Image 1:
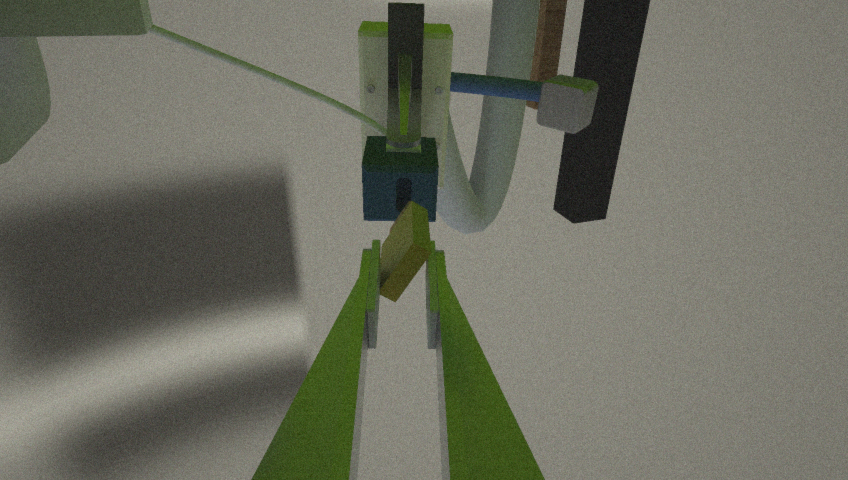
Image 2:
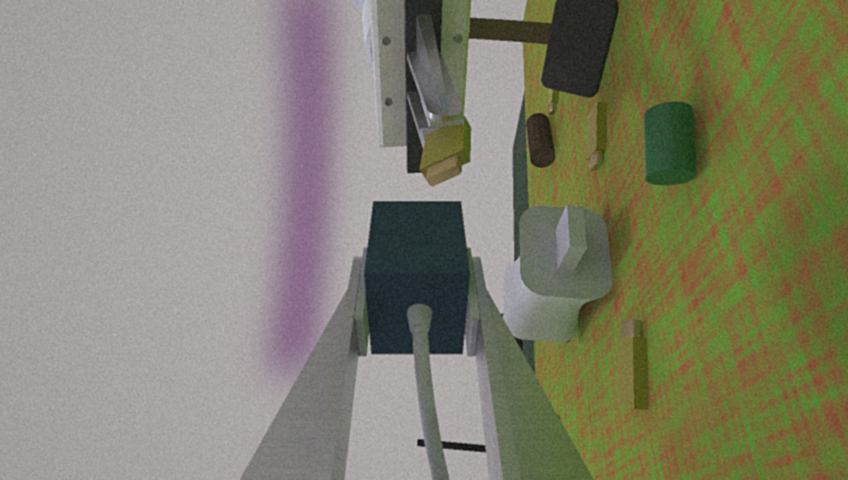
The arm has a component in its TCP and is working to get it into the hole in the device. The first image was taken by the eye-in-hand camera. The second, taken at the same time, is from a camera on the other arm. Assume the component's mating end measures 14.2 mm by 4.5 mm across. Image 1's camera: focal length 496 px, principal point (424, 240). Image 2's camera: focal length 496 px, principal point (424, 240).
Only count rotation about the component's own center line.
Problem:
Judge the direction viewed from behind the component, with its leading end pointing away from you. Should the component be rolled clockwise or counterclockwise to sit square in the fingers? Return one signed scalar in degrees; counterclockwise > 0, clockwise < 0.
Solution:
31

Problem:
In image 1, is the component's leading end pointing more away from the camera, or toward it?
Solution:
Away

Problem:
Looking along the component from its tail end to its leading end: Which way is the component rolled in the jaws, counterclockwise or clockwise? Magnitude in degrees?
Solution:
31 degrees clockwise
